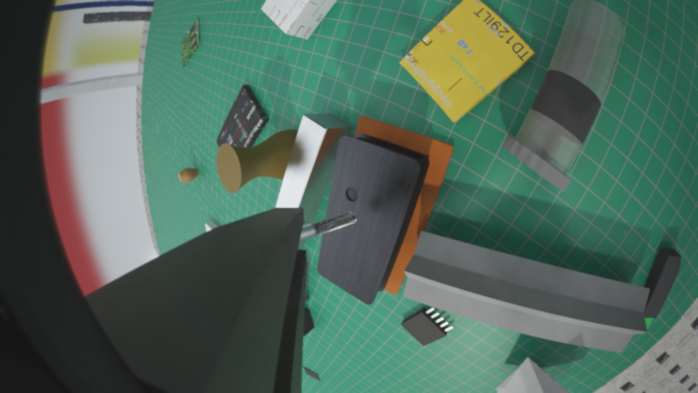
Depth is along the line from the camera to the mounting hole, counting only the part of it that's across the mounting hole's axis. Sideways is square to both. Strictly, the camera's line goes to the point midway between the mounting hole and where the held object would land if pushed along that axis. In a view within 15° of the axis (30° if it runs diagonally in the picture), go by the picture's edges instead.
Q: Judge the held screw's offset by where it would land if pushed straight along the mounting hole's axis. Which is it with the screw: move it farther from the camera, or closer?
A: Move it farther from the camera, 1.6 mm.
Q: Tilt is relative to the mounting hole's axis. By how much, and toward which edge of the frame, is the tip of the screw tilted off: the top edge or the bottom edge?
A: 10° toward the bottom edge
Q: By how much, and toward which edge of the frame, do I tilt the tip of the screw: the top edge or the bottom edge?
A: 10° toward the top edge
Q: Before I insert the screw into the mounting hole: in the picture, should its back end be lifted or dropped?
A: Dropped
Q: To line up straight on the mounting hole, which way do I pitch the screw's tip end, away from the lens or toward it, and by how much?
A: Away from the lens, 14°
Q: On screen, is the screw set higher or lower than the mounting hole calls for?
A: lower
